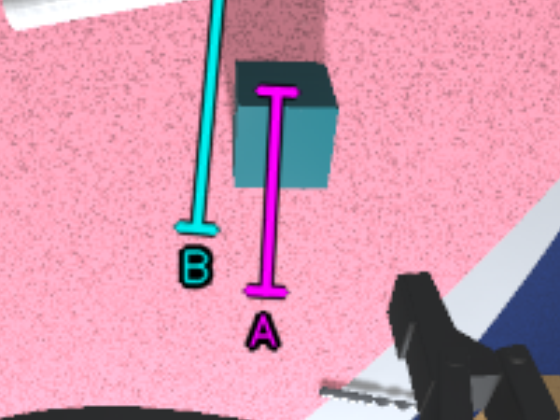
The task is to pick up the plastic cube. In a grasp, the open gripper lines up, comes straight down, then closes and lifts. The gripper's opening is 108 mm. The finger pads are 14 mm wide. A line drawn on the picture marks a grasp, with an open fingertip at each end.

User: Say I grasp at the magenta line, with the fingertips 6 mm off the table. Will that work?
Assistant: No
